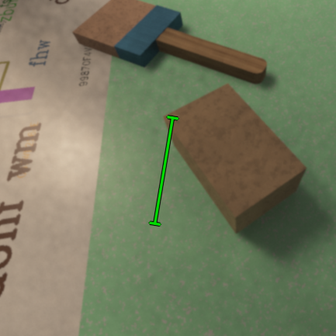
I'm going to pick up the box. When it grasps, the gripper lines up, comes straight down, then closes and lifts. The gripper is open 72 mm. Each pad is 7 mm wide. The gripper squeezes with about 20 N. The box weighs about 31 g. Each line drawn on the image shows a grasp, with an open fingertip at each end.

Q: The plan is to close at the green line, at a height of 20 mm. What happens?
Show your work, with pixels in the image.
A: Open fingertips: [154, 223] and [172, 117]
Way in: clear.
The fingers overlap it by 14 mm from their tips.
They only catch its edge, so the first finger pushes it aside.
Answer: A finger catches its edge, and pushes it aside.
